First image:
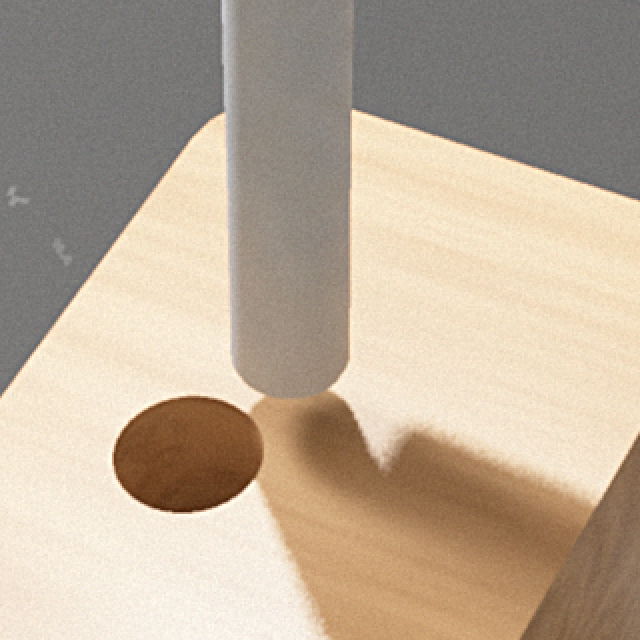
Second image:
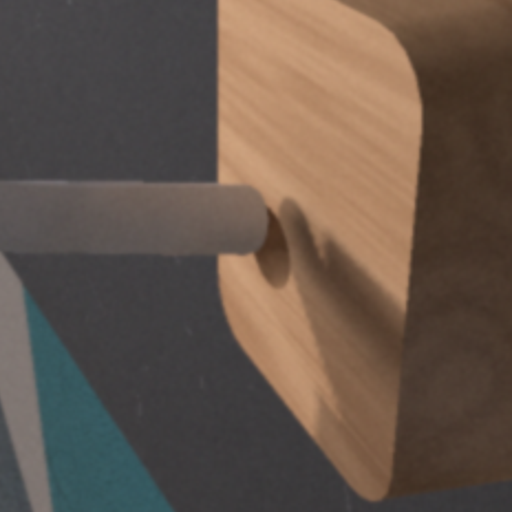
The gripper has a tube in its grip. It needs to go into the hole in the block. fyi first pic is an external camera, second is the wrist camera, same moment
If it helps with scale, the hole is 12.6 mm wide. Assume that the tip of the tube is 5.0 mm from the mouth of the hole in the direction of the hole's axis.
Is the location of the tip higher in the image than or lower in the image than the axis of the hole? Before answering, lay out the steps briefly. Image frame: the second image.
Tip at (252, 219), hole at (269, 246)
Gap along the axis ≈ 5.0 mm
Pushed straight in, it lands at (289, 213)
Its miss has a component of 29.2 px up in the image
Scale that way ≈ 7.22 px/mm
Offset = 29.2 / 7.22 = 4.0 mm
So: Higher
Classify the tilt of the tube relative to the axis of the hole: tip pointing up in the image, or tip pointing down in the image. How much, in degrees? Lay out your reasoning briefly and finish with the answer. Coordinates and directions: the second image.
Tip at (252, 219)
30 mm back along its center line: (31, 216)
If it were straight, that would be at (32, 257)
The difference has a component of 40.2 px up in the image
At about 7.33 px/mm, that's 40.2 / 7.33 = 5.5 mm
Its tail end leans asin(5.5 / 30) = 11° that way, so its tip points down in the image
So: Down, 11°
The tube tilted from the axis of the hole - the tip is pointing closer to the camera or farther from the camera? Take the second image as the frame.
Farther
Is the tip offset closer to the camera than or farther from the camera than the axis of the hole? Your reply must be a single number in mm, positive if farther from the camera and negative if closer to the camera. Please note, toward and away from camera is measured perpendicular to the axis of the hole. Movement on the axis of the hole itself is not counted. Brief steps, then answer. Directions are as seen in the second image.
The second image: tip at (252, 219), hole at (269, 246)
The first image: tip at (290, 365), hole at (188, 453)
Let g be the gap along the axis, d the offset away from the second image's camera, and s the offset downward in the second image
s ≈ -4.0 mm
In the second image it looks 1.3 mm out along the axis: 0.93 g + 0.37 d = 1.3
In the first image it looks 9.3 mm across the axis (right is positive): -1.0 d - 0.06 s = 9.3
Solving: g = 5.0 mm, d = -9.1 mm
So: -9.1
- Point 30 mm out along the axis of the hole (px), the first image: (149, 199)
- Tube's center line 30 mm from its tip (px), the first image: (287, 52)
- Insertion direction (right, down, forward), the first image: [0.07, 0.62, 0.78]
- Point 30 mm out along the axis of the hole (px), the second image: (61, 282)
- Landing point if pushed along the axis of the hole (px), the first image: (294, 404)
